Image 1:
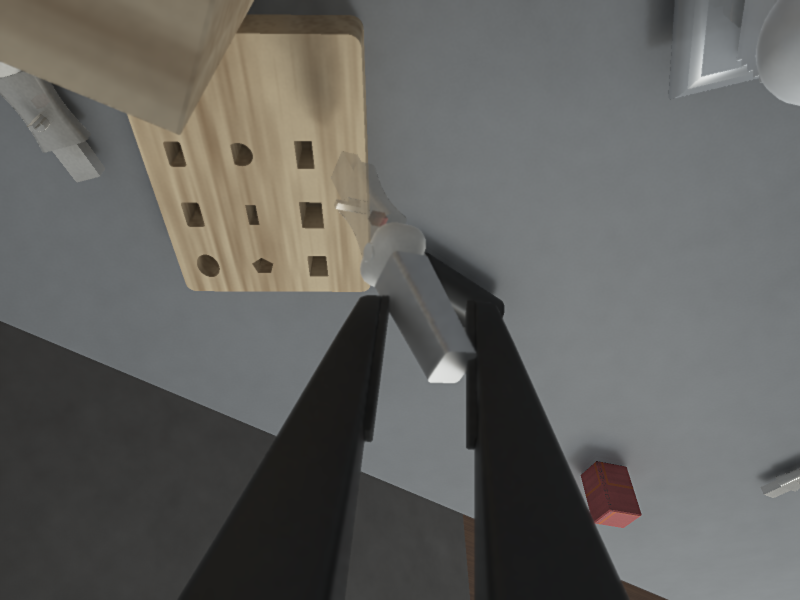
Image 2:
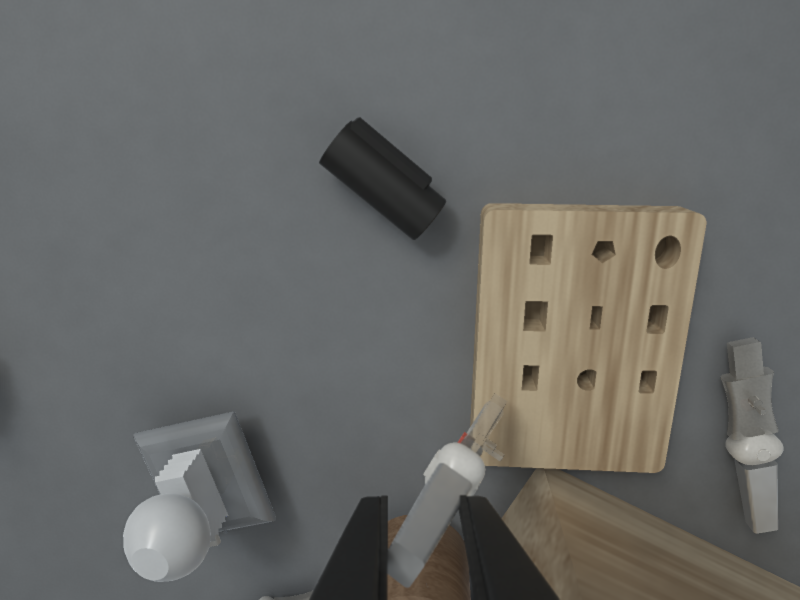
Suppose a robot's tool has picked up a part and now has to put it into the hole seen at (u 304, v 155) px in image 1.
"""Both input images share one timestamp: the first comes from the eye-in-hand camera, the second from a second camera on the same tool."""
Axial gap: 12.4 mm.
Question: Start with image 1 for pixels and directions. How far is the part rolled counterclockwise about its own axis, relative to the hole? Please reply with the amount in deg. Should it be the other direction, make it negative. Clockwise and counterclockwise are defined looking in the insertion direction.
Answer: -26
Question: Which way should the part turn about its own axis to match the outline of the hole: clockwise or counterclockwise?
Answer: Counterclockwise
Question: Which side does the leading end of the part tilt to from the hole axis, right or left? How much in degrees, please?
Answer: Left, 19°
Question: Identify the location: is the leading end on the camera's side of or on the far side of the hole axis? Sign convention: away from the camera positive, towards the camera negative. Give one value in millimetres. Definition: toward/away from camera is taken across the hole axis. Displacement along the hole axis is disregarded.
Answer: -6.9
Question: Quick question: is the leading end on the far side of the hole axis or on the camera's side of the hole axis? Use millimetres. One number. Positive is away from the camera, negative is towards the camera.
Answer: -6.9
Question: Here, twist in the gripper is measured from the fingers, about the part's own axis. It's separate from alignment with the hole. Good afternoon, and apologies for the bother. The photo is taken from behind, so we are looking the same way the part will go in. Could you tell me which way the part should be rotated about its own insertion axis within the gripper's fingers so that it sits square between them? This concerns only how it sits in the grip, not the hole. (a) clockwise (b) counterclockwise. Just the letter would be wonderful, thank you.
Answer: b
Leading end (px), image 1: (343, 165)
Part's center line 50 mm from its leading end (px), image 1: (410, 289)
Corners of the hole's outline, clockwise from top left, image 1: (293, 140), (311, 140), (314, 169), (297, 168)
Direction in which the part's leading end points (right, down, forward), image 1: [-0.34, -0.67, 0.66]
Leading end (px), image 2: (494, 406)
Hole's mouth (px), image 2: (530, 378)
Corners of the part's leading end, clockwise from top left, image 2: (495, 393), (507, 401), (494, 420), (482, 412)
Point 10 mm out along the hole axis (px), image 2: (535, 392)
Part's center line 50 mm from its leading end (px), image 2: (439, 500)
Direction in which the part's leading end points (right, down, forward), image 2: [0.40, -0.27, 0.88]
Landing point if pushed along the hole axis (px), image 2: (491, 388)
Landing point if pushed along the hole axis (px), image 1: (346, 142)
